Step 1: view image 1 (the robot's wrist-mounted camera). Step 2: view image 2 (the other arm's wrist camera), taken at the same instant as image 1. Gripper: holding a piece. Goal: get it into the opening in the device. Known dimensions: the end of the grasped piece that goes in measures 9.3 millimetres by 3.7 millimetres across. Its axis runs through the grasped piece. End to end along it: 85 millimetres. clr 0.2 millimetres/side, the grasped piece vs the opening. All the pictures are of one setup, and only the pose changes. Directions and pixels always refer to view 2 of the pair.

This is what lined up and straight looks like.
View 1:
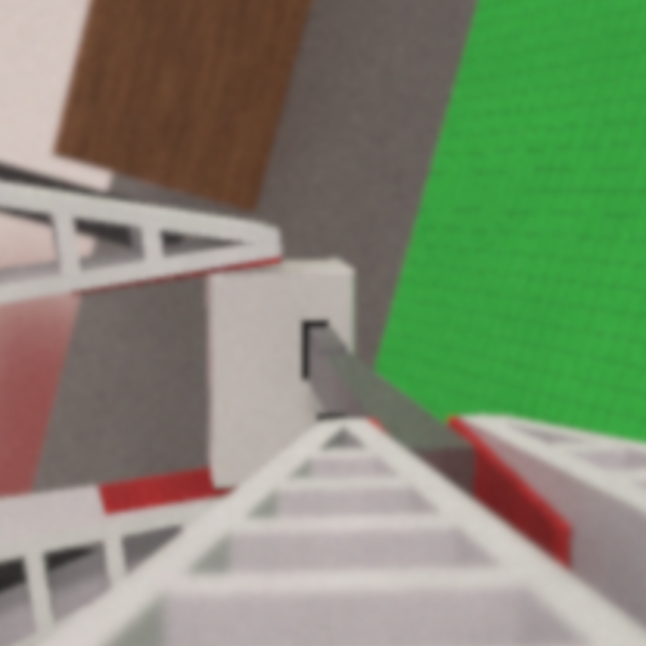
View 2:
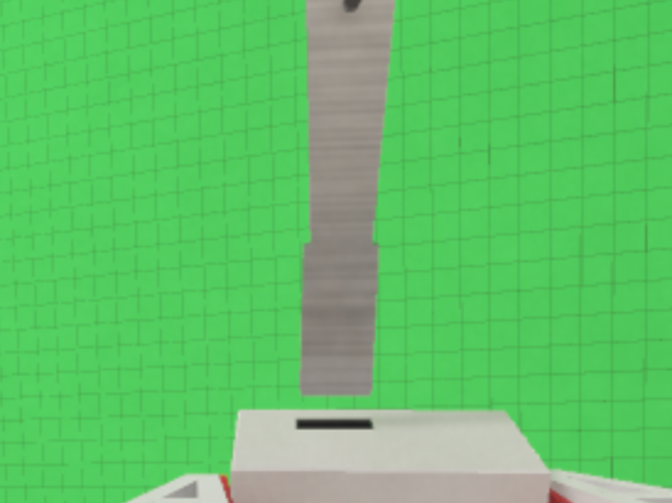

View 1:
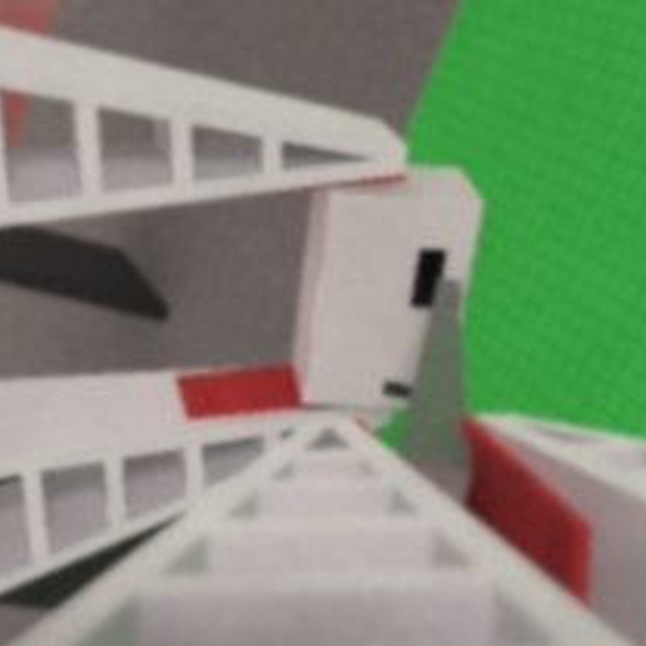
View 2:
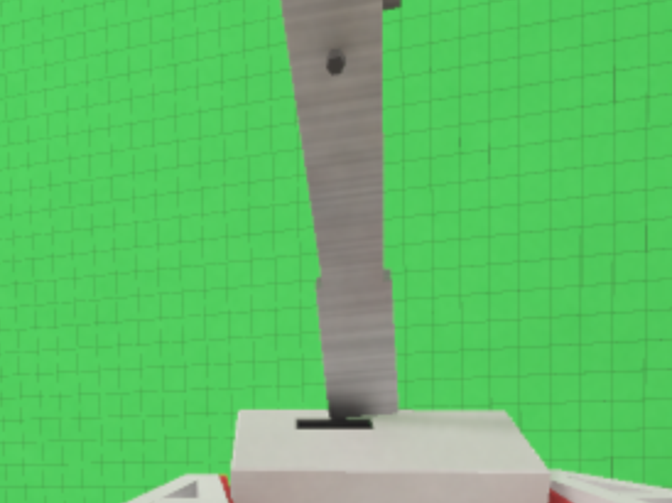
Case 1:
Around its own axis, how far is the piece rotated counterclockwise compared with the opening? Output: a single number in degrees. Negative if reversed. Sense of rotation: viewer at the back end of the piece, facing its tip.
-4
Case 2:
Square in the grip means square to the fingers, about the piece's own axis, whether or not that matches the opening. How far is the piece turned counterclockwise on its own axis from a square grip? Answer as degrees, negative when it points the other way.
-10
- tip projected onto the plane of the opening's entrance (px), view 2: [362, 417]
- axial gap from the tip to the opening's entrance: 0.11 cm

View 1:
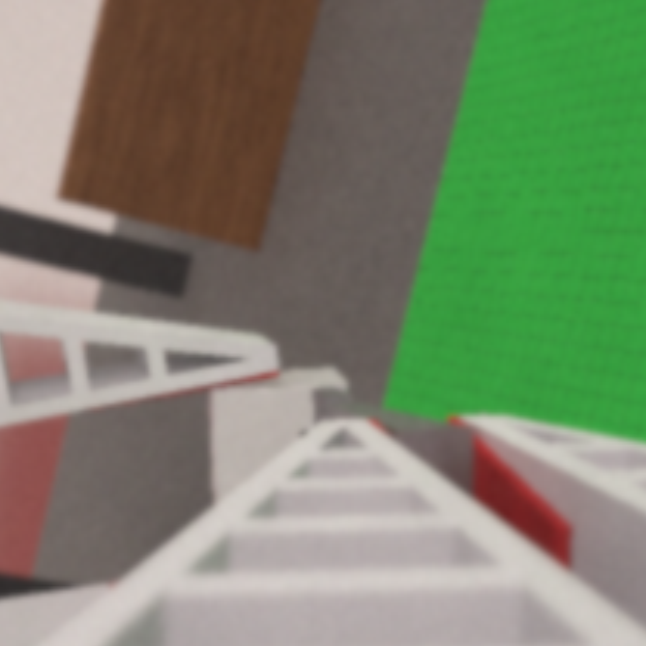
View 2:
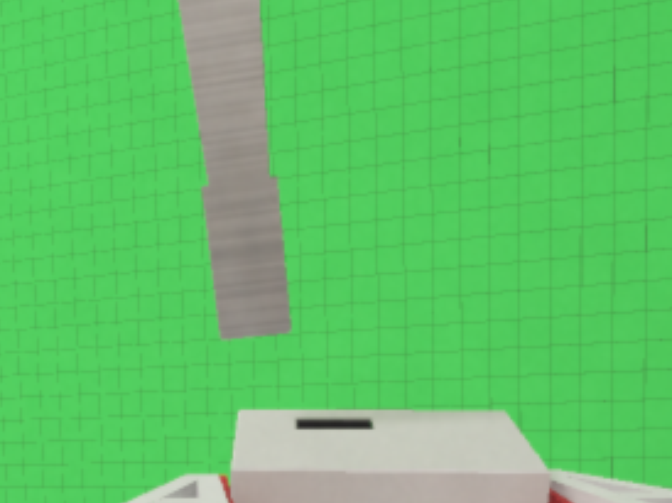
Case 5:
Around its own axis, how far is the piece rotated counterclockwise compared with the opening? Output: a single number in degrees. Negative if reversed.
-1
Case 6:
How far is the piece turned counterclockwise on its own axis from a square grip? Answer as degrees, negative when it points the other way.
0
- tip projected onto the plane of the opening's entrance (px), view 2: [255, 422]
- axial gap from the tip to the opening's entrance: 1.22 cm

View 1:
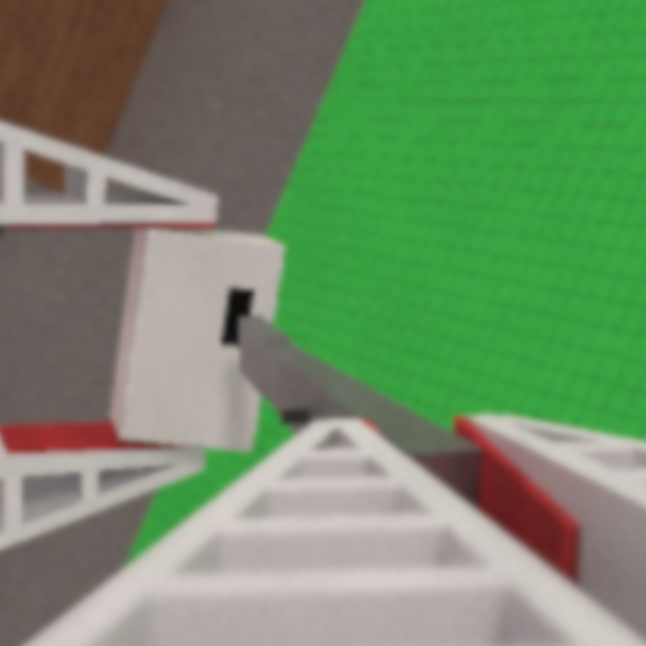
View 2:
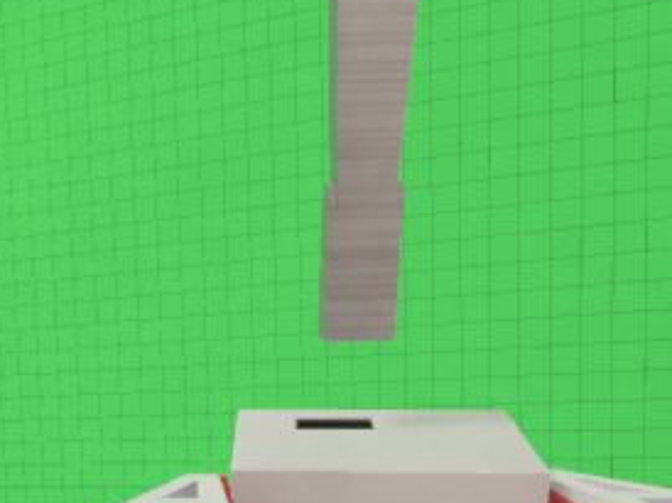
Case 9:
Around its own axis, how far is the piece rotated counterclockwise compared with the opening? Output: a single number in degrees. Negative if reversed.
9
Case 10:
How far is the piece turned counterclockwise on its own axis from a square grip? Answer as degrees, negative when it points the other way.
0
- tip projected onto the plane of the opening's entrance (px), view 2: [351, 423]
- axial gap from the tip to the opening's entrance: 1.15 cm
